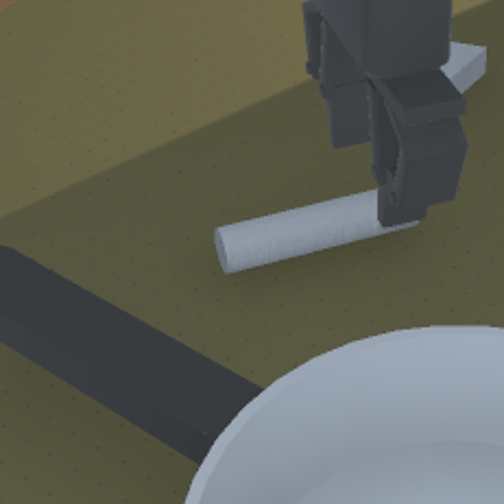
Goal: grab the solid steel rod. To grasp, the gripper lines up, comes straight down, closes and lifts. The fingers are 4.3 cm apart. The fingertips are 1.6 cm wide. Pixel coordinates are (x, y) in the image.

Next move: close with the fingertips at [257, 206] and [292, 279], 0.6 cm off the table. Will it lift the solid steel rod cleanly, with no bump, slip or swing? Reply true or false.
true
